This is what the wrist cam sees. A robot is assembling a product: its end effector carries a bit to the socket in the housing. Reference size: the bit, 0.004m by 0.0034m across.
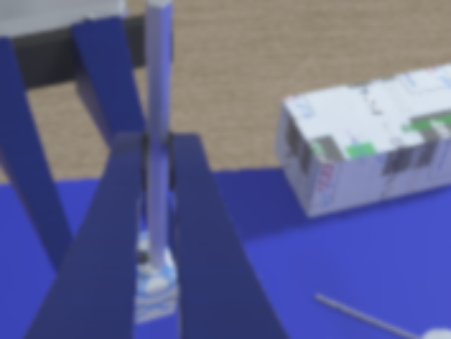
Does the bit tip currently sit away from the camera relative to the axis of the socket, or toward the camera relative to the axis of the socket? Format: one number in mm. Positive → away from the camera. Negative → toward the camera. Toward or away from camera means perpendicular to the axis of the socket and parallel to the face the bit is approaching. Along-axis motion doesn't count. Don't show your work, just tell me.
-2
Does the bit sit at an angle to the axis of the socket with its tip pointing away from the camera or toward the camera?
away
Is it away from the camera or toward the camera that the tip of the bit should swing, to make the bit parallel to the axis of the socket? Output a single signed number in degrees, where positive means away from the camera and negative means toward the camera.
-2
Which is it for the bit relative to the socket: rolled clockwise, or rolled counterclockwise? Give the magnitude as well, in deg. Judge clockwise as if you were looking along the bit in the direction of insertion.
Can't tell exactly from this view: somewhere between 34° clockwise and 4° counterclockwise. A closer look or another angle would help.
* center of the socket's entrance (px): (141, 257)
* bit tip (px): (157, 263)
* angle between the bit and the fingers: 59°
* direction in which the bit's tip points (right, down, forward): [-0.01, 0.63, 0.77]
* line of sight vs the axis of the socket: 28°
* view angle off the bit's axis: 27°
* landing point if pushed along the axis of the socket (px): (156, 267)
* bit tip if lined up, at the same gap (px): (141, 254)
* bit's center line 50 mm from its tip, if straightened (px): (175, 127)
